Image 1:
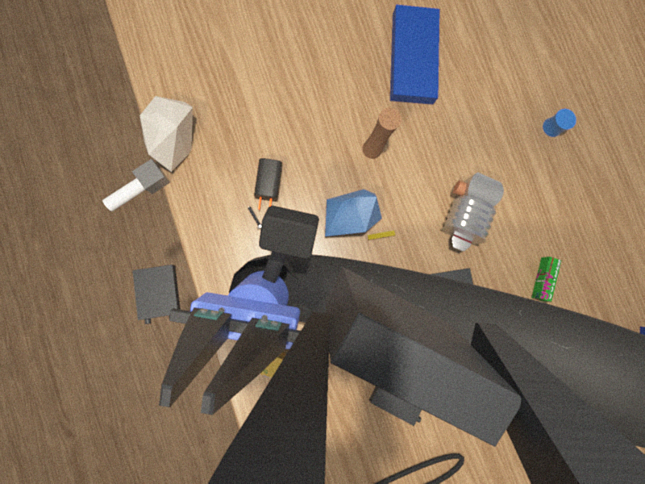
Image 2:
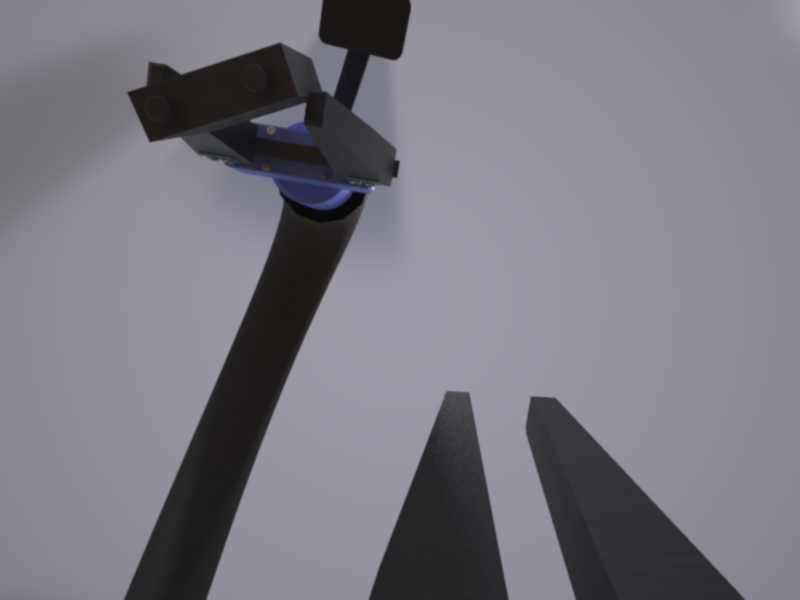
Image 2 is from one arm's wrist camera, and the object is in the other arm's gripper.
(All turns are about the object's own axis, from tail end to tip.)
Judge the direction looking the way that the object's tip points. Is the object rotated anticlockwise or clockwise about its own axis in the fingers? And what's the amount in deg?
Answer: 24.9 degrees clockwise

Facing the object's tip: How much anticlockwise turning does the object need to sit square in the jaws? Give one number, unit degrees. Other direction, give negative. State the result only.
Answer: -24.9
